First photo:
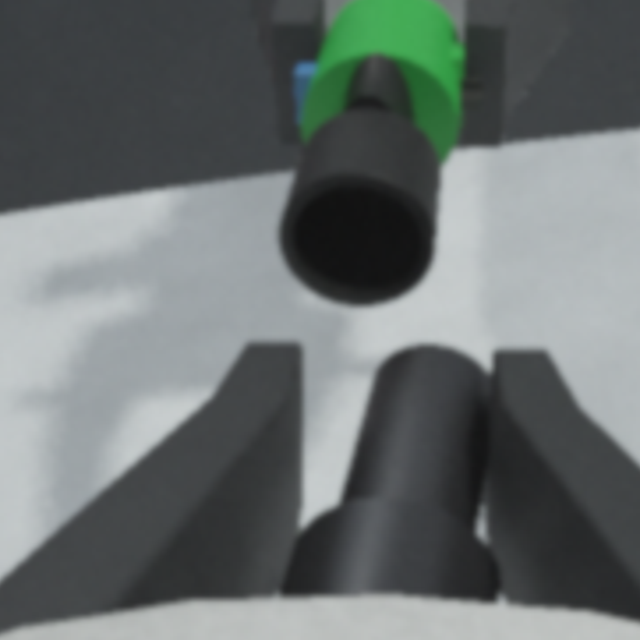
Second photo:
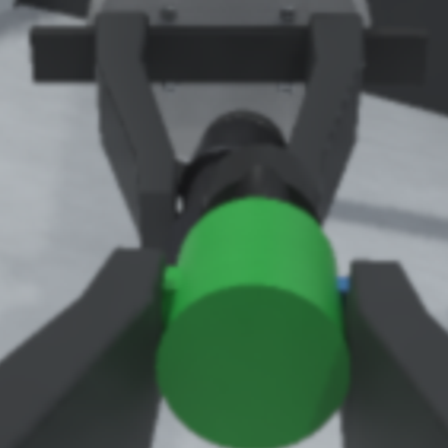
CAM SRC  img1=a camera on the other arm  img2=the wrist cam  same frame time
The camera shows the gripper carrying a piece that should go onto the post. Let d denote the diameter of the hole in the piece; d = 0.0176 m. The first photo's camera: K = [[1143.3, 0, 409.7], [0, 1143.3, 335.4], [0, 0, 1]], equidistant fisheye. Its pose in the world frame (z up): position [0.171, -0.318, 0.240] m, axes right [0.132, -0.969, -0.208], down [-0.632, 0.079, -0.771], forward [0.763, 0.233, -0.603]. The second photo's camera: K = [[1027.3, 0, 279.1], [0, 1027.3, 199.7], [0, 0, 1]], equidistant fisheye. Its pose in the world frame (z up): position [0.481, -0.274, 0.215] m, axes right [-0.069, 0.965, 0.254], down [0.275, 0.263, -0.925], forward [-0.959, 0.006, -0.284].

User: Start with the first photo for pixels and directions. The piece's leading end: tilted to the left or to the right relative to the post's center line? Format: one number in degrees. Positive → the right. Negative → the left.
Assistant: 4.9

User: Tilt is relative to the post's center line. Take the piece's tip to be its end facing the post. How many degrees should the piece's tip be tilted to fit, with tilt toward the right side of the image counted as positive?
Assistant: -4.9°

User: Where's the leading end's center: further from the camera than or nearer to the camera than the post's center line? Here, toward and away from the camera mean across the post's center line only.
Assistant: nearer

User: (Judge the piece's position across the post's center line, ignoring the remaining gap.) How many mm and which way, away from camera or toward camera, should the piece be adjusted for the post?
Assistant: 12 mm away from the camera.

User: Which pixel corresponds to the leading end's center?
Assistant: (356, 243)

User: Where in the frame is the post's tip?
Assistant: (433, 394)

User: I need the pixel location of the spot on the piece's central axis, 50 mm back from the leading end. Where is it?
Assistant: (385, 90)

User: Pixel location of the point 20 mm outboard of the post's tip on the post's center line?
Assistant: (451, 309)

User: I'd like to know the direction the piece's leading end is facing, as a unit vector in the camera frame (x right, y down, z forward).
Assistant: [-0.06, 0.59, -0.81]

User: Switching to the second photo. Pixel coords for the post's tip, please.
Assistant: (206, 245)

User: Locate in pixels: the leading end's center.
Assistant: (261, 197)

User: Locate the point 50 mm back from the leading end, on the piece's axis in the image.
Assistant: (256, 312)

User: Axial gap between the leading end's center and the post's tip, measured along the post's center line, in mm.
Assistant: 11 mm

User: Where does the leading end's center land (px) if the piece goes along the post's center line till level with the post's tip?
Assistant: (267, 179)

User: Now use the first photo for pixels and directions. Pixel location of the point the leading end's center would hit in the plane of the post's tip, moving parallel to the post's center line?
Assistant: (340, 288)
